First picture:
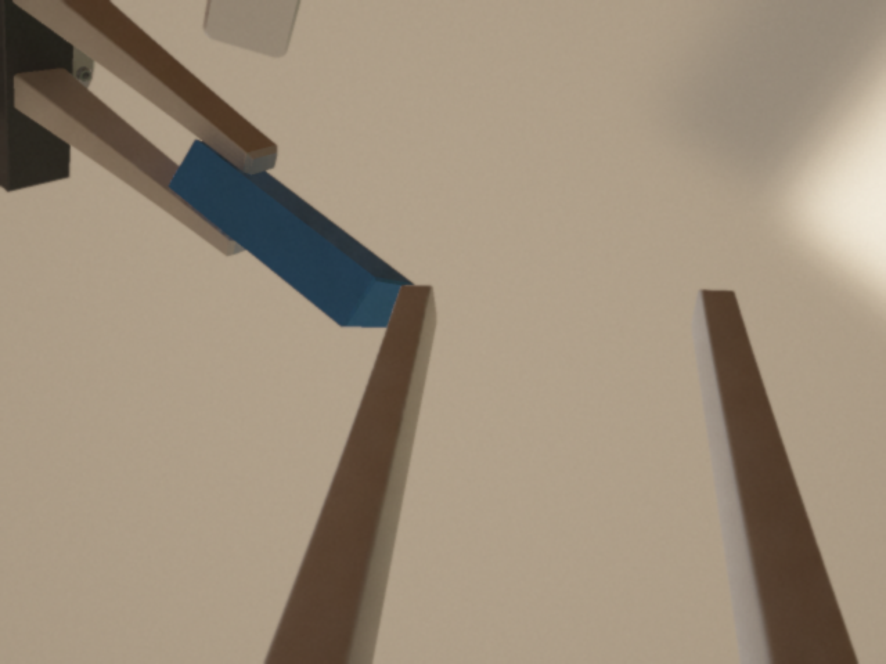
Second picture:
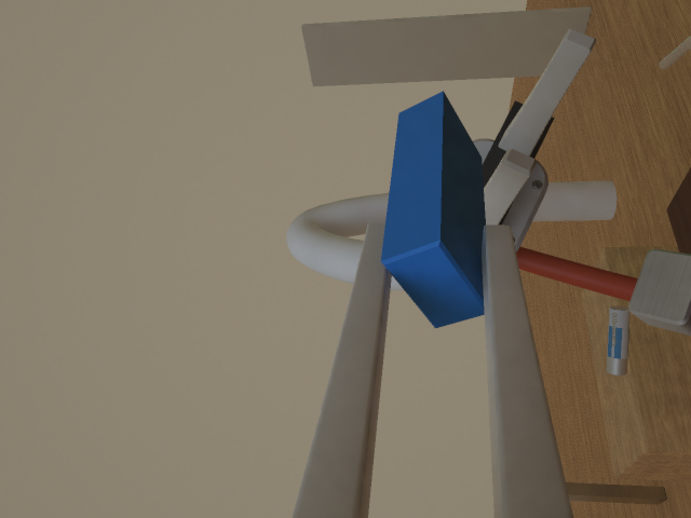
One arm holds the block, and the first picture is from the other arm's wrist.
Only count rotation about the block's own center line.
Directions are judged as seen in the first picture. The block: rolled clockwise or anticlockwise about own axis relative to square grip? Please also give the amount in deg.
28.2 degrees clockwise

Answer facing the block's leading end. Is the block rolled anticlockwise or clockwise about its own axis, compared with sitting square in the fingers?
Clockwise
